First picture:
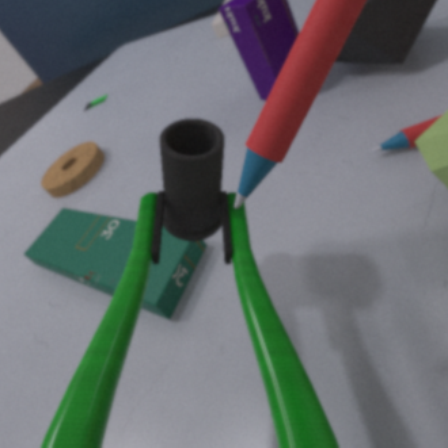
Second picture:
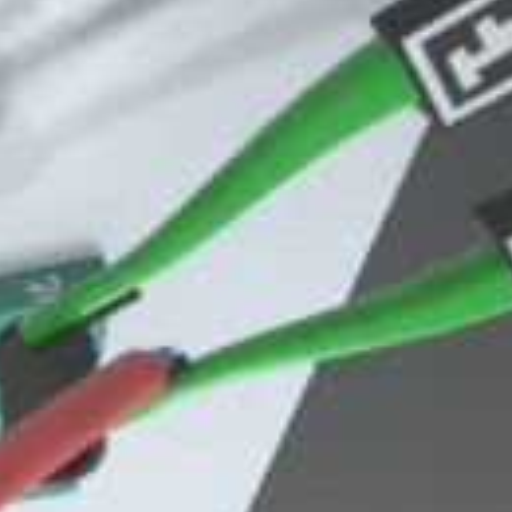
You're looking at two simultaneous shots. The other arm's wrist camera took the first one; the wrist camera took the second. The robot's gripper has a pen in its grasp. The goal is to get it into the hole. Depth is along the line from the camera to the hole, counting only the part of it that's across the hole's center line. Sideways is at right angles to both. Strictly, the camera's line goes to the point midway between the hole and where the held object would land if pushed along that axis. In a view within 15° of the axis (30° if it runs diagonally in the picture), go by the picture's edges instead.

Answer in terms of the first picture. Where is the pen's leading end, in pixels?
[236, 207]

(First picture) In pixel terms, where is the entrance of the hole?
[192, 136]

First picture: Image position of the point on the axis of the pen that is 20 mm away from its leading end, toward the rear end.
[281, 117]

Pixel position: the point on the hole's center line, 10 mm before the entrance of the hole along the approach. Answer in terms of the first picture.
[191, 105]

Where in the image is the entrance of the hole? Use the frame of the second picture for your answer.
[54, 448]

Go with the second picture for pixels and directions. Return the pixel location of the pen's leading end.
[176, 346]

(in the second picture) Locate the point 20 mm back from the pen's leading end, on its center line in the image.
[113, 391]

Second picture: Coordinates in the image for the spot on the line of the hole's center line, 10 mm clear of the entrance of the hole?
[59, 483]

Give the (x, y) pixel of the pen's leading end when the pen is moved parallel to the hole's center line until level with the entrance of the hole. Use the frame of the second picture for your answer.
[173, 337]

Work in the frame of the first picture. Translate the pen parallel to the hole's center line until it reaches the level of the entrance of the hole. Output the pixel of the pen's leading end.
[235, 216]

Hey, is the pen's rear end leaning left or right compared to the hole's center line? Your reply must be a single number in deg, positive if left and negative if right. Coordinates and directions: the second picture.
31

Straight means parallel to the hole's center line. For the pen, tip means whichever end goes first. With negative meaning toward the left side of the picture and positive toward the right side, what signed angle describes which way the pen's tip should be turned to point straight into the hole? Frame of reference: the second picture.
-31°

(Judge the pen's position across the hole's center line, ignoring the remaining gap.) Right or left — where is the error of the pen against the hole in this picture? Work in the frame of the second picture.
Right

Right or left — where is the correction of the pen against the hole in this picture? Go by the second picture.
Left

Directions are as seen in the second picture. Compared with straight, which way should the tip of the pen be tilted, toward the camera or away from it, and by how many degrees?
Toward the camera, 18°

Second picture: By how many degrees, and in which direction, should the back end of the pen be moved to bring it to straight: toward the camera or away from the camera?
18°, away from the camera

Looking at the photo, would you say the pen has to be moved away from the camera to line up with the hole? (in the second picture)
Yes
